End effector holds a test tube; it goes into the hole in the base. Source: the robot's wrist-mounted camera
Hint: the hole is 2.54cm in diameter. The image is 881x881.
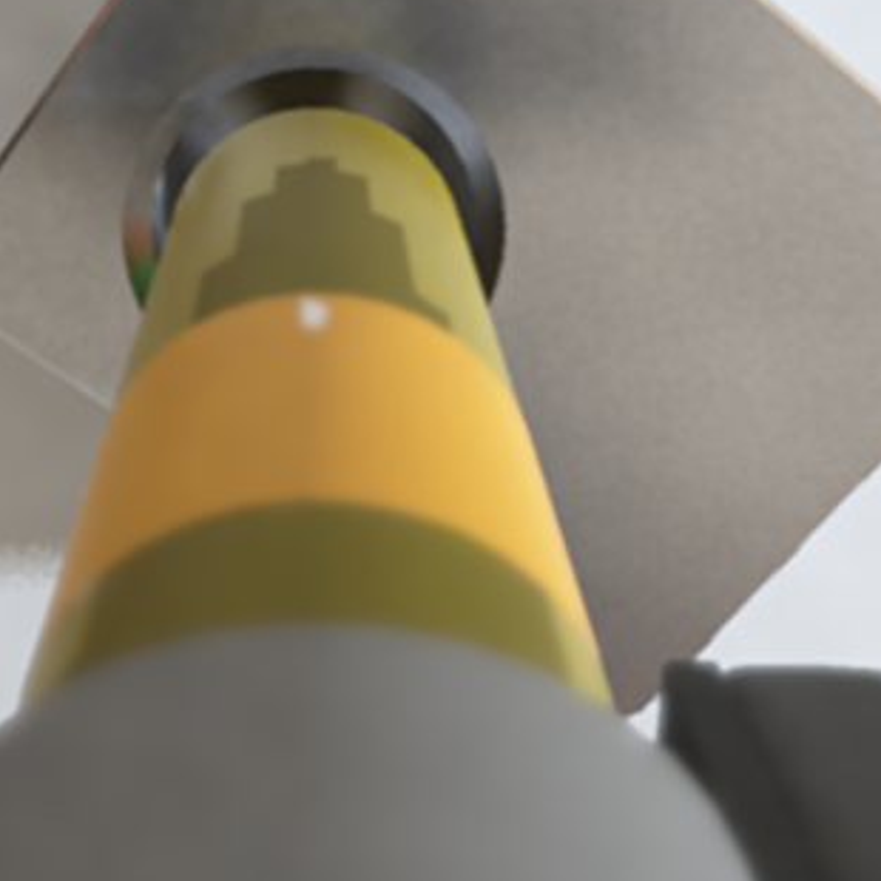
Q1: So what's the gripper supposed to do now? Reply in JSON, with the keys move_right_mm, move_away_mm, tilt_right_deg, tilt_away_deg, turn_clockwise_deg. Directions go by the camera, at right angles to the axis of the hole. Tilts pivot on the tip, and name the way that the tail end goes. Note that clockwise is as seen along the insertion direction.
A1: {"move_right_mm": 0.0, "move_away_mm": -0.1, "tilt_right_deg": 2, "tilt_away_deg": -2, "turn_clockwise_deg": 0}
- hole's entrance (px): (314, 238)
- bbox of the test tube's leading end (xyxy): [186, 120, 444, 367]
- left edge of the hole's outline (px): (149, 252)
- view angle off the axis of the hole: 16°
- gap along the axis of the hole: 2.3 mm
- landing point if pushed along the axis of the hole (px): (314, 239)
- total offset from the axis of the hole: 0.1 mm
